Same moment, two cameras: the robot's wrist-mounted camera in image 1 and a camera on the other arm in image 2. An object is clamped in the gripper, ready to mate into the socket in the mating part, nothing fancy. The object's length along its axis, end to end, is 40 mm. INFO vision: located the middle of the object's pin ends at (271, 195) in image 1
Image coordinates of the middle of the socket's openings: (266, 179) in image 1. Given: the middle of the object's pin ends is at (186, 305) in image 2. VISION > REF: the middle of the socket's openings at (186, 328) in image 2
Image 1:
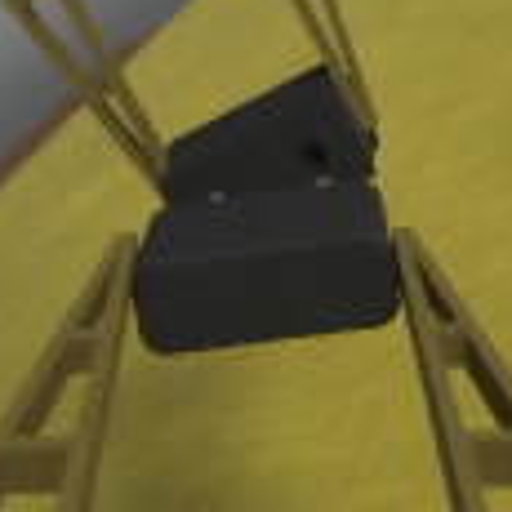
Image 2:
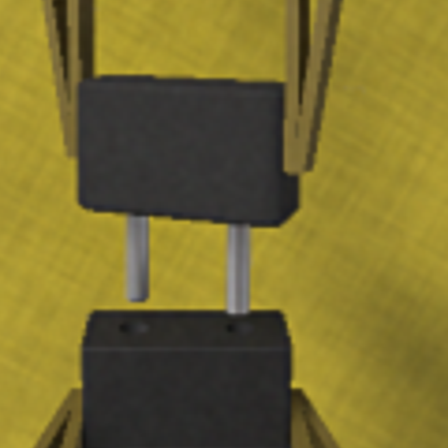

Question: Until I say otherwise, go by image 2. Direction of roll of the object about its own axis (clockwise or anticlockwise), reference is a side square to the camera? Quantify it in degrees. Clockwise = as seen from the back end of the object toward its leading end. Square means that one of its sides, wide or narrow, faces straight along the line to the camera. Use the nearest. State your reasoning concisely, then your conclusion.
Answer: Across its leading end, its midline runs from (127, 298) to (249, 313)
Square to the camera, that would run from (122, 305) to (251, 306)
So it's rolled about 19° clockwise
Answer: clockwise, 19°
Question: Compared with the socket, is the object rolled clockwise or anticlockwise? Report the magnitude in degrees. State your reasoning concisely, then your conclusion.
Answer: Across its leading end, its midline runs from (127, 298) to (249, 313)
Matched to the socket, that would run from (122, 305) to (251, 306)
So it's rolled about 20° clockwise
Answer: clockwise, 20°
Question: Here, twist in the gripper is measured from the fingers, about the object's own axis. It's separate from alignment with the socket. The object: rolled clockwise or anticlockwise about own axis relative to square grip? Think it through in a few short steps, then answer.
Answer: Across its leading end, its midline runs from (127, 298) to (249, 313)
Square in the fingers, that would run from (131, 295) to (245, 316)
So it's rolled about 8° anticlockwise
Answer: anticlockwise
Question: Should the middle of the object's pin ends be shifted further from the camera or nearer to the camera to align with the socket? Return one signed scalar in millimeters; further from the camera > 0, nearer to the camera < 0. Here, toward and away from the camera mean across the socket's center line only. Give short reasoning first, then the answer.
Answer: Image 2: leading end at (186, 305), socket at (186, 328)
Image 1: leading end at (271, 195), socket at (266, 179)
Let g be the gap along the axis, d the offset away from image 2's camera, and s the offset to the right in image 2
s ≈ 0.0 mm
In image 2 it looks 3.9 mm out along the axis: 0.92 g + 0.39 d = 3.9
In image 1 it looks 2.7 mm out along the axis: 0.3 g + 0.76 d + 0.57 s = 2.7
Solving: g = 3.3 mm, d = 2.3 mm
Answer: -2.3
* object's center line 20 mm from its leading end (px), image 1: (268, 240)
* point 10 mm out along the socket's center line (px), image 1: (263, 197)
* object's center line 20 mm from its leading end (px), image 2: (187, 196)
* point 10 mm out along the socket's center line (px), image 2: (186, 274)
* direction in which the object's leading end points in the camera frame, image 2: [-0.01, 0.98, 0.18]
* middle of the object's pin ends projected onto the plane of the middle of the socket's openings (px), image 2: (186, 323)
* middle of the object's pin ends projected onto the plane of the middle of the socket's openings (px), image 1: (272, 189)
